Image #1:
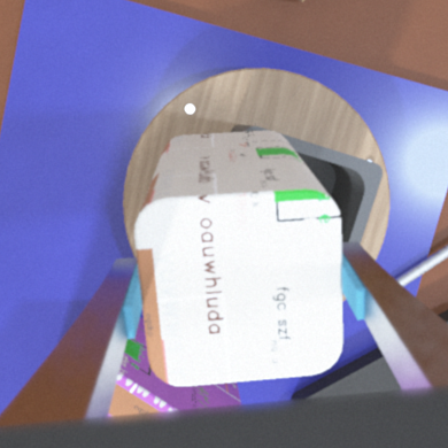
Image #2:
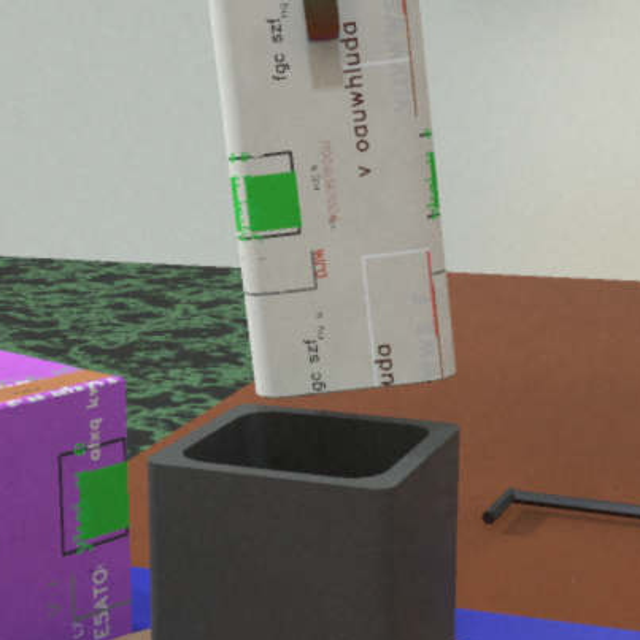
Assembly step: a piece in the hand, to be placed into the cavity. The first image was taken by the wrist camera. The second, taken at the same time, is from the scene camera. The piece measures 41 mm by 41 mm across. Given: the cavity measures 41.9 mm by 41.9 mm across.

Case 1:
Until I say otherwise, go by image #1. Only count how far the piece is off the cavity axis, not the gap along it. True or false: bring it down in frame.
True
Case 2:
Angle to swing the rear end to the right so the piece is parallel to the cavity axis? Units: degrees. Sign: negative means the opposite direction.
2
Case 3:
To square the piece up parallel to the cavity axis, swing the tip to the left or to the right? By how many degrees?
left, 2°
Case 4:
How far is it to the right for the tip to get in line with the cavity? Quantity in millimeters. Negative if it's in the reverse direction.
23.9
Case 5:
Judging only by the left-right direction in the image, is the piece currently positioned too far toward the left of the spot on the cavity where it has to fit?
Yes
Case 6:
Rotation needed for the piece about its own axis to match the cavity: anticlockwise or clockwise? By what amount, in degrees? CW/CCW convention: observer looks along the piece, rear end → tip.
clockwise, 20°
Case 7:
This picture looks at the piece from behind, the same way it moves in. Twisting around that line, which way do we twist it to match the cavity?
Clockwise.
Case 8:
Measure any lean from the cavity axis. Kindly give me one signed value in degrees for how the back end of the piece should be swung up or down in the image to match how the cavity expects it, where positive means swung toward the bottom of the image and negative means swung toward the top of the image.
-7°
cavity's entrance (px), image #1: [296, 215]
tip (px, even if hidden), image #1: [229, 195]
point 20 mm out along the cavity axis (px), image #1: [307, 224]
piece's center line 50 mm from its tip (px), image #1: [235, 240]
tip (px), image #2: [354, 372]
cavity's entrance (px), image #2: [308, 442]
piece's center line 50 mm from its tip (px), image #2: [328, 138]
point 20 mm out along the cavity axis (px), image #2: [308, 345]
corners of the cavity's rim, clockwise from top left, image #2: [169, 458], [251, 408], [438, 426], [375, 481]
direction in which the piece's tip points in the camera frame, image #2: [0.13, 0.98, 0.18]
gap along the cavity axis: 9.1 mm
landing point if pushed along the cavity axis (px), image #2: [353, 413]
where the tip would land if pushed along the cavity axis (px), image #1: [227, 192]
